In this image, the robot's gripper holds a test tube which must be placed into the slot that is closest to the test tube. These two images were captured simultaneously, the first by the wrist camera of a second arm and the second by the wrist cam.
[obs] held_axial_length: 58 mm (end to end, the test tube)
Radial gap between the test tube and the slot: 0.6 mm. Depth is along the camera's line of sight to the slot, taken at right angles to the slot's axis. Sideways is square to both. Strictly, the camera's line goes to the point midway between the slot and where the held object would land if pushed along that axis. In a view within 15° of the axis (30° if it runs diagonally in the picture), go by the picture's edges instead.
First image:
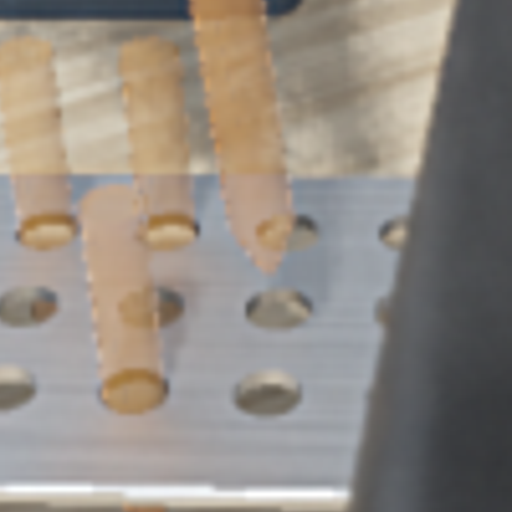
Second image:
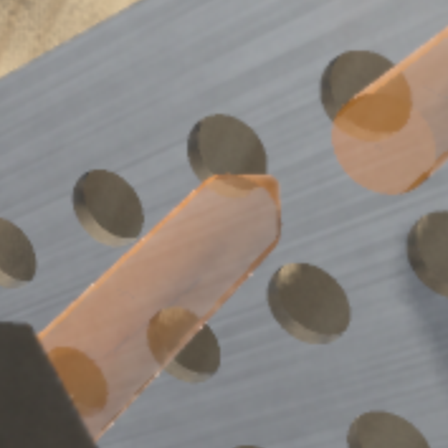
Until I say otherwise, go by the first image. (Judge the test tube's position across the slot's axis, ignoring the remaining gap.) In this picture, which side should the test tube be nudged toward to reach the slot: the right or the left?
It should be nudged toward the left.
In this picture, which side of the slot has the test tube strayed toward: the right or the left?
It has strayed toward the right.
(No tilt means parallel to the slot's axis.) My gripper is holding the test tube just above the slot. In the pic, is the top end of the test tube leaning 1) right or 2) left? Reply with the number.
2
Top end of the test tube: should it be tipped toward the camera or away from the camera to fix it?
toward
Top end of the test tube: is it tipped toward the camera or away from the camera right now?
away
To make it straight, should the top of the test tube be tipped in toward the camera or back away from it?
It should be tipped 3.5 degrees in toward the camera.
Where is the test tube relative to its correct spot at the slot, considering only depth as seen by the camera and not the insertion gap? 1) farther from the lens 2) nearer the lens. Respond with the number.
1
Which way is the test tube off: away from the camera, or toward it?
away
